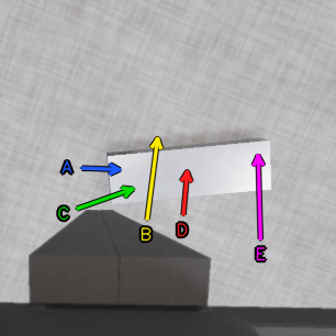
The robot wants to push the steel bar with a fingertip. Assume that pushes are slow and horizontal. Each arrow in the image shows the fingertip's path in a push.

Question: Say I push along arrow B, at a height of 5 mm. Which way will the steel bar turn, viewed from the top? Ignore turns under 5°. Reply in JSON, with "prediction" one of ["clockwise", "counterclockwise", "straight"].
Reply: {"prediction": "clockwise"}
